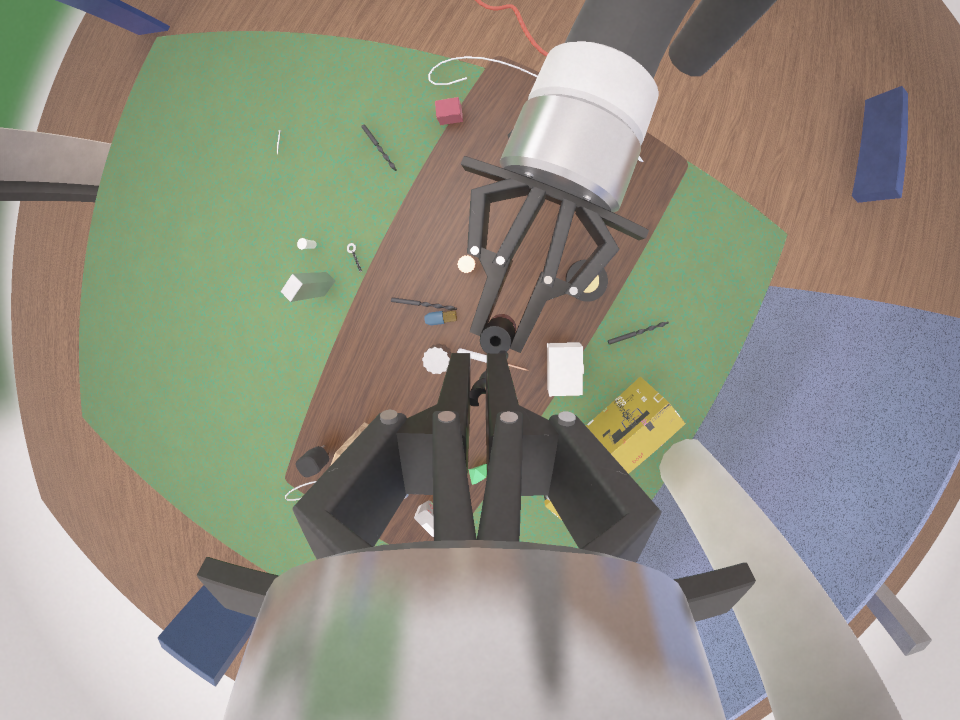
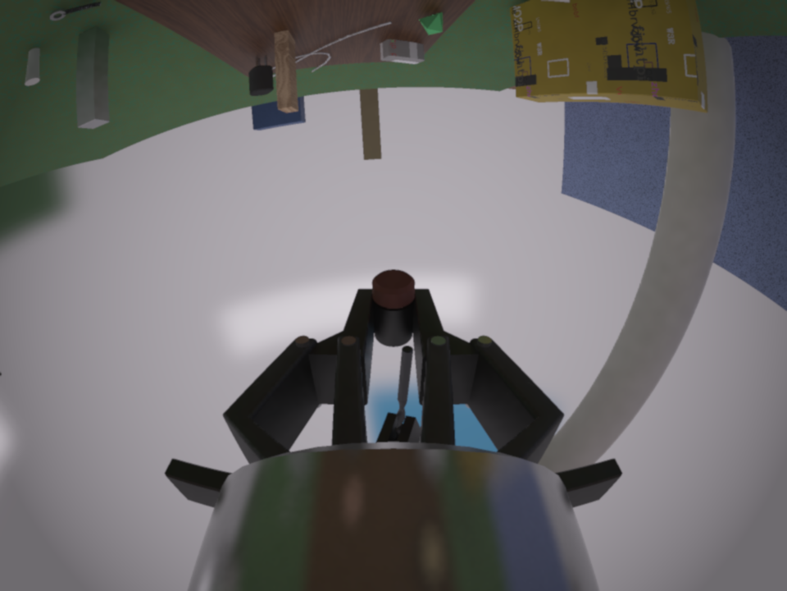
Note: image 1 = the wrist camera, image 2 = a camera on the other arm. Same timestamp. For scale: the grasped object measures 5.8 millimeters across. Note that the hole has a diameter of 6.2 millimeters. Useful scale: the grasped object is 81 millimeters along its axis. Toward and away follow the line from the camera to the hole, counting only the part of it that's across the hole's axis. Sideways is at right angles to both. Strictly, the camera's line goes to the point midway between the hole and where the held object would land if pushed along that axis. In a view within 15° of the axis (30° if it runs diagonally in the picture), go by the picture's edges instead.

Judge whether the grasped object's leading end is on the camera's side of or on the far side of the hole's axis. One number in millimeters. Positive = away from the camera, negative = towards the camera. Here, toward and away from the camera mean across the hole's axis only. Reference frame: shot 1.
1.2

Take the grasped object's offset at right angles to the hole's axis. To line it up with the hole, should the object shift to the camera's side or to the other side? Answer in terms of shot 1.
the camera's side

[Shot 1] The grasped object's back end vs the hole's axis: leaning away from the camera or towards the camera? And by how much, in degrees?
towards, 8°

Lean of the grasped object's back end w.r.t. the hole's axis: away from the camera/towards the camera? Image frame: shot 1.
towards

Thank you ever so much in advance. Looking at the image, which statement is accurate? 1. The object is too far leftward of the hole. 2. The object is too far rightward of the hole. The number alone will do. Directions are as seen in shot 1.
2
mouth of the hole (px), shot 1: (495, 341)
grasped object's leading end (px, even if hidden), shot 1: (503, 355)
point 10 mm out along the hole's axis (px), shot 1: (492, 347)
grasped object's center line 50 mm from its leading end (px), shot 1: (487, 378)
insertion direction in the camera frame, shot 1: [0.19, -0.35, 0.92]
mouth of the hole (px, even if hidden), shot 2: (393, 334)
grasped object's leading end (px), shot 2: (407, 348)
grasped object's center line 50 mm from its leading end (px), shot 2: (400, 413)
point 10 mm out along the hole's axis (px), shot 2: (393, 348)
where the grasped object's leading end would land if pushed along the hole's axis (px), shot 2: (408, 332)
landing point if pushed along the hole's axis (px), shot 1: (505, 348)

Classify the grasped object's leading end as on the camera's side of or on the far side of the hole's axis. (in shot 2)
far side

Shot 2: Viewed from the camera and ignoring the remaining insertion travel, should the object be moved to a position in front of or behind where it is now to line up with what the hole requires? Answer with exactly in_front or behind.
in_front
